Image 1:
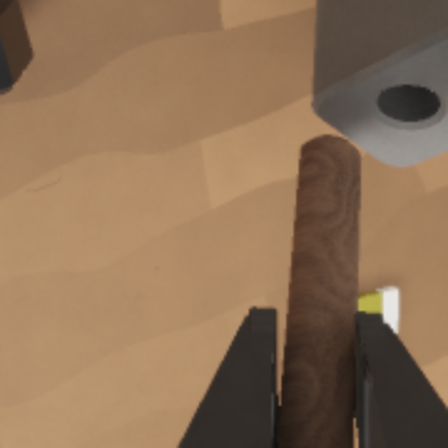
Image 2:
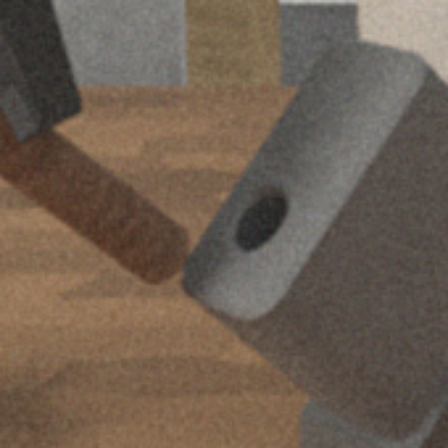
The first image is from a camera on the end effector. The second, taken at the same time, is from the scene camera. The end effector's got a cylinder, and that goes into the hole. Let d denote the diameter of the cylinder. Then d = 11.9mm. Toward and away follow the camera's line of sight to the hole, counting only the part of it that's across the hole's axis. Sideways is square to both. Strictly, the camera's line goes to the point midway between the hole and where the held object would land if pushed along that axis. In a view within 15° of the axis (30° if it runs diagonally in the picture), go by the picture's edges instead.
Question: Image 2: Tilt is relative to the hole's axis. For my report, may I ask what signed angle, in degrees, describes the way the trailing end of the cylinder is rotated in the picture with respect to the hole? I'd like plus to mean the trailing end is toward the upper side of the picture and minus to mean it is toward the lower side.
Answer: -3°
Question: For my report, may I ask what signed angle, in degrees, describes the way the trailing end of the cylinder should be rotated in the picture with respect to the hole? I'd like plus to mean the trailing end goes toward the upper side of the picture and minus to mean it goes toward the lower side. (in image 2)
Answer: +3°
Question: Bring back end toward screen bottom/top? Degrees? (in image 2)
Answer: Toward screen top, 3°
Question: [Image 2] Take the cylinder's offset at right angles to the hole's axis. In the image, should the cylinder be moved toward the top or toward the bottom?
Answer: Top
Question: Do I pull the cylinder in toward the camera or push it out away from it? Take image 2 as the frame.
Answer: Pull it in toward the camera, 3.3 mm.
